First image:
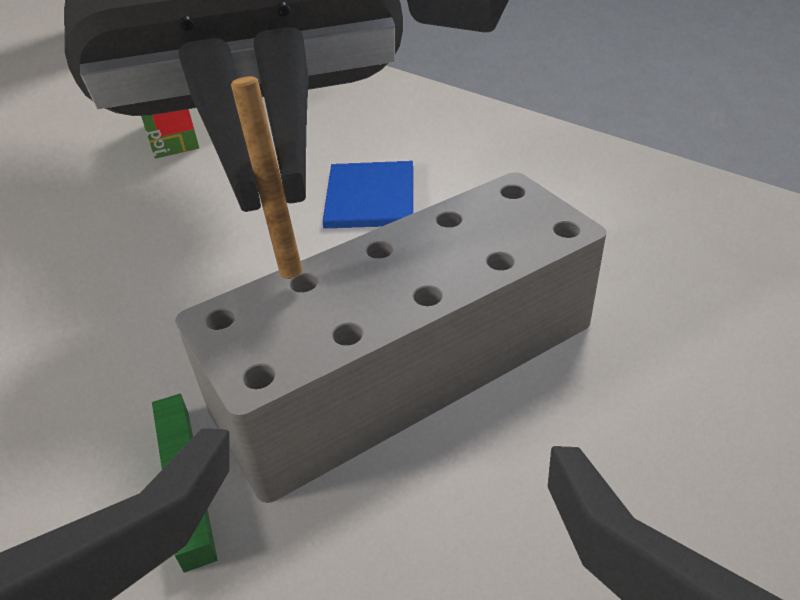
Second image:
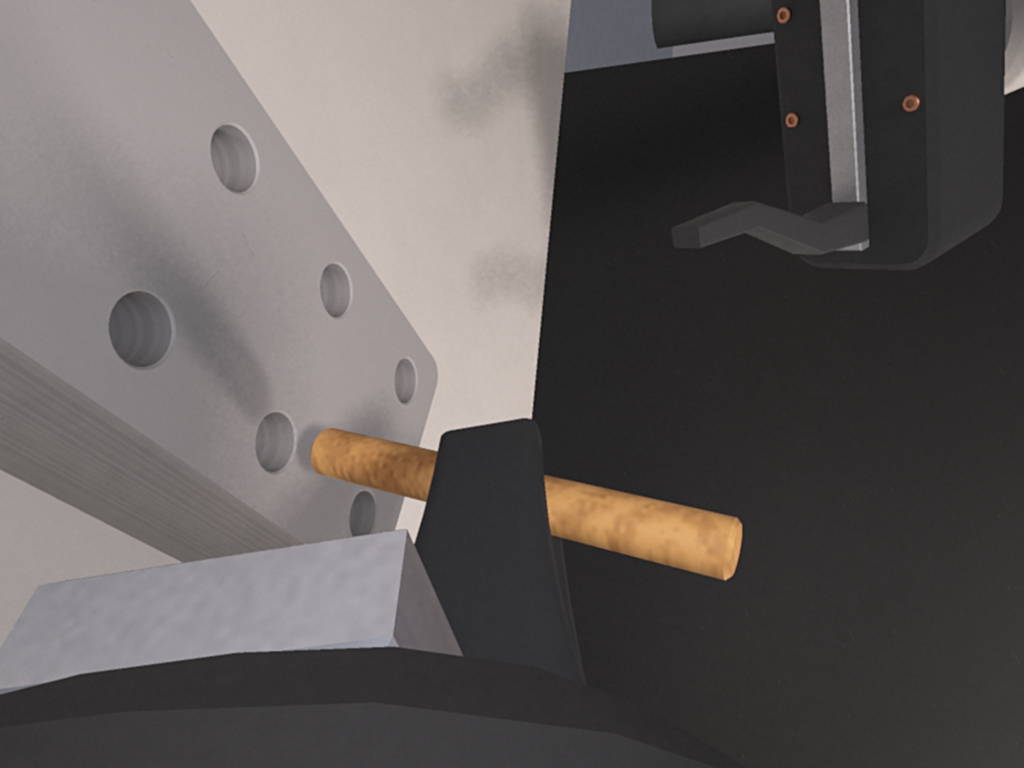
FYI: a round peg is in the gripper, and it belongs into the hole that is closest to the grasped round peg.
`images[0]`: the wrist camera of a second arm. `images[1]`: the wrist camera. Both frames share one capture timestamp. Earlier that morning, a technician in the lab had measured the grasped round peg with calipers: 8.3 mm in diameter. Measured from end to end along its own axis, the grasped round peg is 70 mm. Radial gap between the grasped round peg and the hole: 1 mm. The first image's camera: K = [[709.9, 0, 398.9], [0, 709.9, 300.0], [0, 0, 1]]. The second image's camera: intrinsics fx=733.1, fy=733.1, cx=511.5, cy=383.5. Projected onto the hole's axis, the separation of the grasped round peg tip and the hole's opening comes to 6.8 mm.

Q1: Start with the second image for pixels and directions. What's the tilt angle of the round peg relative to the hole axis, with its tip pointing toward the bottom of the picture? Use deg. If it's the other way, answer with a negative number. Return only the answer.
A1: -8.2
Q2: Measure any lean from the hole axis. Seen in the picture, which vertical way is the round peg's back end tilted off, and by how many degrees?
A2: Down, 8.2°
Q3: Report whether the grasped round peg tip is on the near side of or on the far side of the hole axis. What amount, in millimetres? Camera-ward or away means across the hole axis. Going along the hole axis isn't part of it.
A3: Far side, 4.0 mm
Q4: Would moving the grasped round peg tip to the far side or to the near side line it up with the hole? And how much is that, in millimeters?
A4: Near side, 4.0 mm
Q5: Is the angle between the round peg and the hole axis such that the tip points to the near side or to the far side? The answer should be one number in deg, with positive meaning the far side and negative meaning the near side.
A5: 5.2
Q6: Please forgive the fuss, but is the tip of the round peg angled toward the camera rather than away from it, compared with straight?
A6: No
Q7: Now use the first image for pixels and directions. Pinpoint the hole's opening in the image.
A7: [303, 282]
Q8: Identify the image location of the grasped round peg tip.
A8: [291, 273]
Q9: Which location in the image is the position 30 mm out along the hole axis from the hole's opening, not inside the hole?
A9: [290, 215]
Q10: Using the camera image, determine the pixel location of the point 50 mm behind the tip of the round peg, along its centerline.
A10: [258, 141]
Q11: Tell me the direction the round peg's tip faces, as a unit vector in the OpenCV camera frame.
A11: [0.13, 0.83, 0.55]
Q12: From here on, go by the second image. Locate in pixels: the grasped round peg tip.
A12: [324, 450]
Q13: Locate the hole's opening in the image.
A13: [277, 441]
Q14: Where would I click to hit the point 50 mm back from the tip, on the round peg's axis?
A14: [595, 515]
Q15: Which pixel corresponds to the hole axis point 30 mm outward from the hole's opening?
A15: [435, 449]
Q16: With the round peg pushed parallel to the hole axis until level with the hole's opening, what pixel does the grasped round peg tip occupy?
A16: [291, 448]
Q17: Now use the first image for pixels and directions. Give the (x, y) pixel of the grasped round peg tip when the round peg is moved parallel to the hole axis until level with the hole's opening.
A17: [294, 288]
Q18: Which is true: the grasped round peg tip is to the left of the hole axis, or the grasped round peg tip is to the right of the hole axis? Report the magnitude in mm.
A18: Left, 3.6 mm
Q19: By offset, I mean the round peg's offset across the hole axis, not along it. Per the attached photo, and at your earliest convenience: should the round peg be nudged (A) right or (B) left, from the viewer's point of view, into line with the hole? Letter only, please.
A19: A
